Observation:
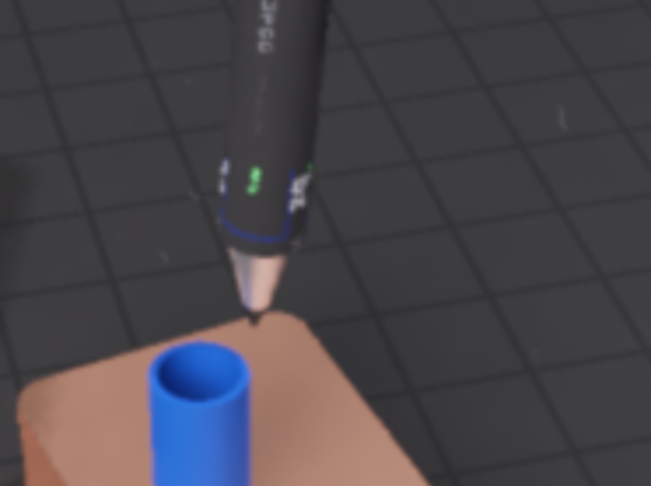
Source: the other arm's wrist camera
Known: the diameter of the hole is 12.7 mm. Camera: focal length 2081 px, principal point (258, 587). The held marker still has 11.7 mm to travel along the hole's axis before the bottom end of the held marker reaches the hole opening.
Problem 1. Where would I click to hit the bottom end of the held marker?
(254, 324)

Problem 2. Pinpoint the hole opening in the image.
(198, 373)

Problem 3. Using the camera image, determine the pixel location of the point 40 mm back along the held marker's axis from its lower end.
(275, 86)

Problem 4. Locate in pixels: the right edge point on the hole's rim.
(240, 373)

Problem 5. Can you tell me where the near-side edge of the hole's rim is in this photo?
(198, 401)

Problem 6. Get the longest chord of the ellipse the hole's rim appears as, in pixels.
85 px

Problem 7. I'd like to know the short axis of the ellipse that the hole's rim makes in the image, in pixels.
54 px

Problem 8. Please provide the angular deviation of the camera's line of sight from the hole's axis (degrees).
49.9°

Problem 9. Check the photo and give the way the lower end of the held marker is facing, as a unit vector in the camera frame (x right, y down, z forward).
[-0.07, 0.69, 0.72]

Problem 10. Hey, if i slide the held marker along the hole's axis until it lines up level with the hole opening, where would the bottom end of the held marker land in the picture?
(254, 386)

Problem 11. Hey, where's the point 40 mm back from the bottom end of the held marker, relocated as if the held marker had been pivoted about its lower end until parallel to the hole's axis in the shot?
(253, 85)

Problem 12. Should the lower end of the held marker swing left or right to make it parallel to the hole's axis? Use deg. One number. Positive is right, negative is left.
4.0

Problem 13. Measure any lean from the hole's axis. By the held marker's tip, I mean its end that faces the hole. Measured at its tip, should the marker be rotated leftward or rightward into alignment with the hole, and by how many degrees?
Rightward, 4.0°

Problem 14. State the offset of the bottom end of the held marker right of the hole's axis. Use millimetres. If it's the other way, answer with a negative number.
8

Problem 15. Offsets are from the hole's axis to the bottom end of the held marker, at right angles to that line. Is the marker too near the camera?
Yes

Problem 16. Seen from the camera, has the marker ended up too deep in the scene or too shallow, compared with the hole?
Too shallow

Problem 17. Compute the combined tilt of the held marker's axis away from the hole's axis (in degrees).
4.0°
